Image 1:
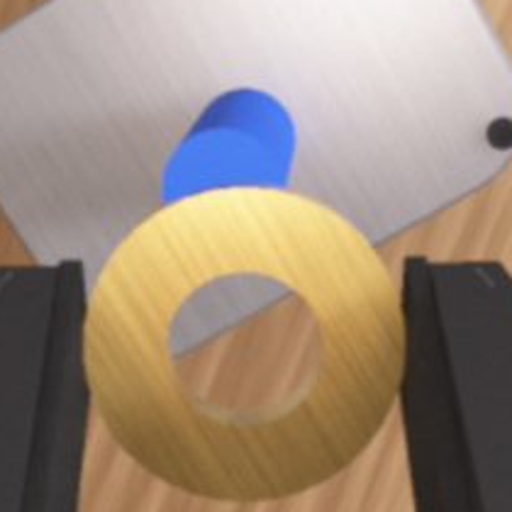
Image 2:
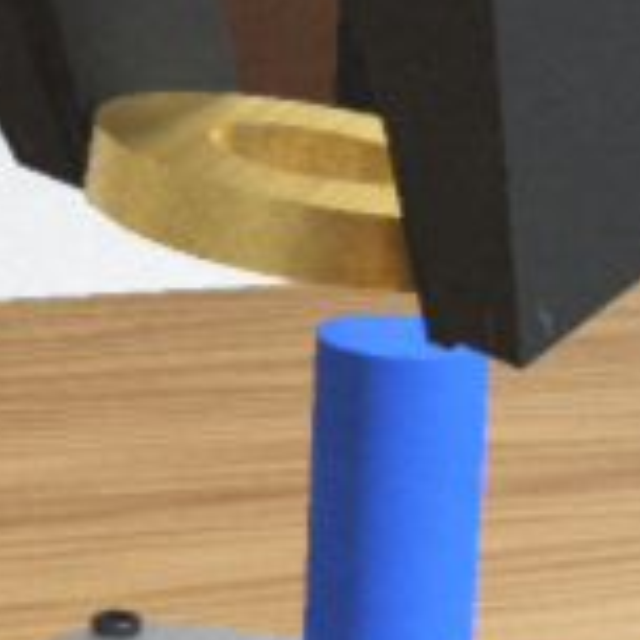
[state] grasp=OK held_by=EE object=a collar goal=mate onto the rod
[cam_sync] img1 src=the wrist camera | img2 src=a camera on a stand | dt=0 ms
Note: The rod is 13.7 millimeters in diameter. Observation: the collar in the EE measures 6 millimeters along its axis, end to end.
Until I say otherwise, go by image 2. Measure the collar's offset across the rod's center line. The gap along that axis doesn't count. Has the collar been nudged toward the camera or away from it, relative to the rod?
Toward it
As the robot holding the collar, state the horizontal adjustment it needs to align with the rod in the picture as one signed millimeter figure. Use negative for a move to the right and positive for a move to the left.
-7.4 mm
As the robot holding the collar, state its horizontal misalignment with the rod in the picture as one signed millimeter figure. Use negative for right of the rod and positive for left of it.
+7.4 mm
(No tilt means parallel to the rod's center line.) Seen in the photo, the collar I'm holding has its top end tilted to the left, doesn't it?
No
